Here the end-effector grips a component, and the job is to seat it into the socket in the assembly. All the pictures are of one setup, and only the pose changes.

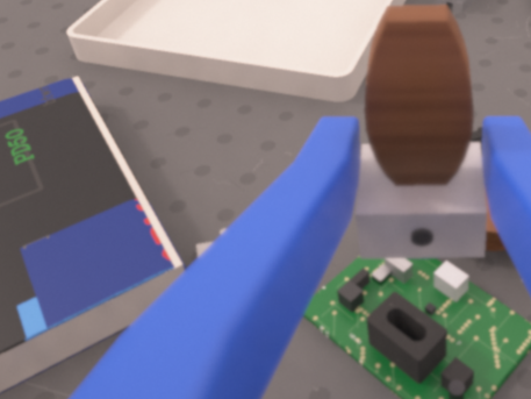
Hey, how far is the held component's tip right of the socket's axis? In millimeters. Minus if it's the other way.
+5
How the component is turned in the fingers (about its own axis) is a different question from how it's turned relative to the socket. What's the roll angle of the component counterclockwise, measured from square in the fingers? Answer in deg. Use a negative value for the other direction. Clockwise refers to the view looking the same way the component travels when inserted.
0

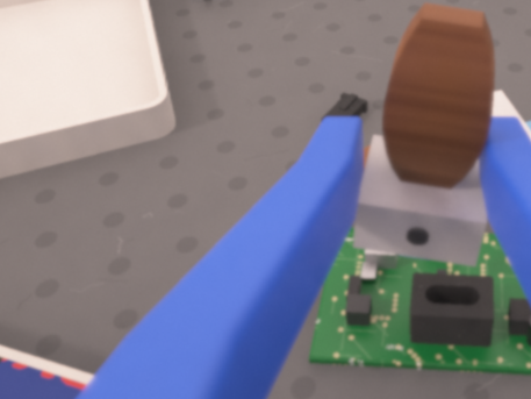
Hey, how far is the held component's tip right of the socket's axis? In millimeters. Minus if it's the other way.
-10
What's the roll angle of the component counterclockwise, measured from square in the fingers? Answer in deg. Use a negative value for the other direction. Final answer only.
-6

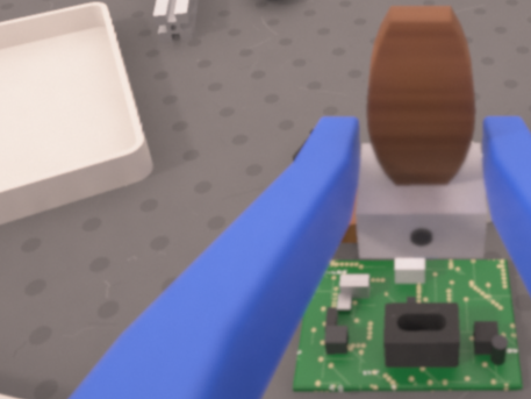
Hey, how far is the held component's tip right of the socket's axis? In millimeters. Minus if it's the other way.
0
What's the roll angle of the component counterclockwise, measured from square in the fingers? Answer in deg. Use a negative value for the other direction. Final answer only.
0

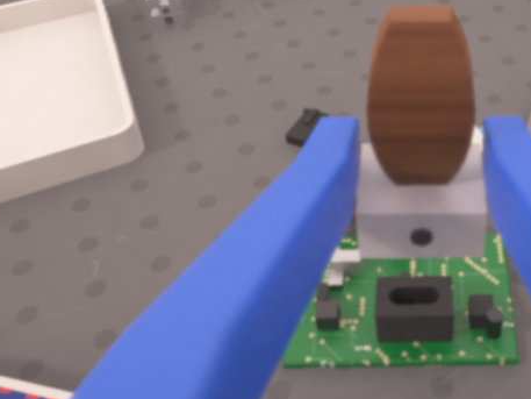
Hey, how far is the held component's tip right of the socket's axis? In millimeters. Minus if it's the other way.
+2
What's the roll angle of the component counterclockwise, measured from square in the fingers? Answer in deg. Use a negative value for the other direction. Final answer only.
0

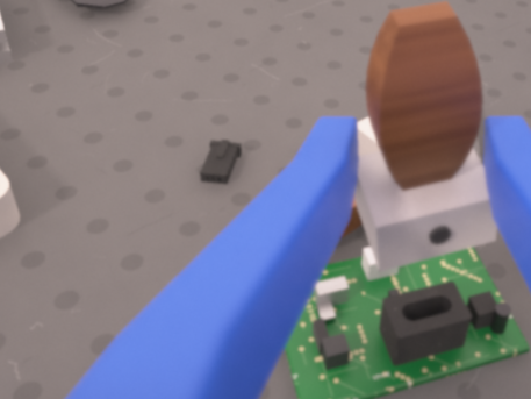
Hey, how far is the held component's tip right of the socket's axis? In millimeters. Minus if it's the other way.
-4
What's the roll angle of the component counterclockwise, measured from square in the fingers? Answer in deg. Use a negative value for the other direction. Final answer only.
+18

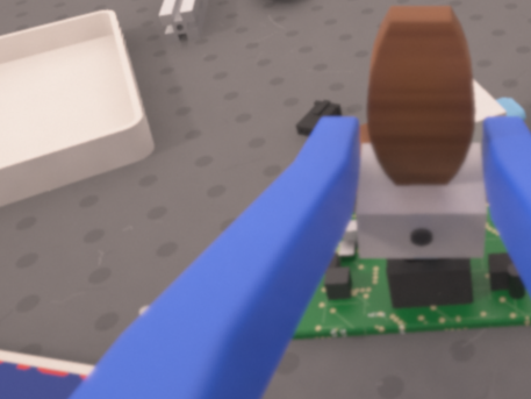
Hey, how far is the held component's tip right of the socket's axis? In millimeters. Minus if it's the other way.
-2
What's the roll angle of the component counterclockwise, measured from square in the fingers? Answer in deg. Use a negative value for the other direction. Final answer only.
0

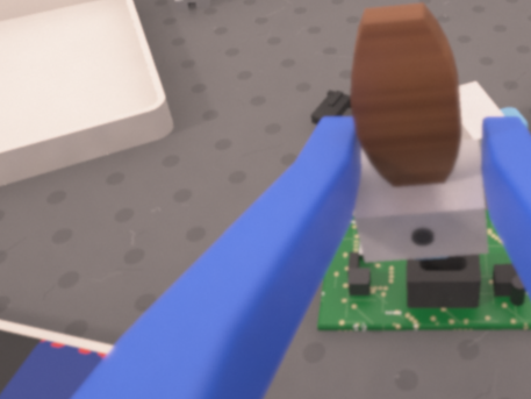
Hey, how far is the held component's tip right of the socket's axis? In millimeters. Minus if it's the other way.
-3
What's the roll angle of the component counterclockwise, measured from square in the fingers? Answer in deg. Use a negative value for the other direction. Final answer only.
0

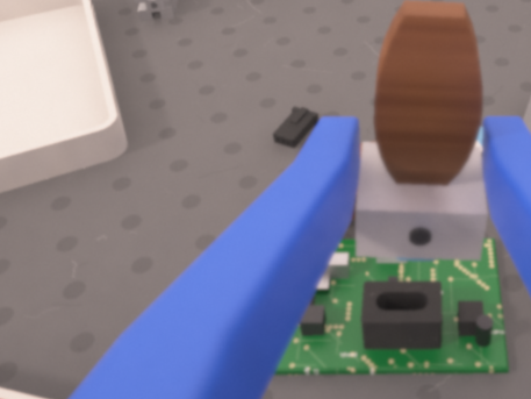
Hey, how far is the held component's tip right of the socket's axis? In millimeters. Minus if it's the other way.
+4
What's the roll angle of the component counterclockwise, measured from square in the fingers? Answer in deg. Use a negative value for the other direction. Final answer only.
0
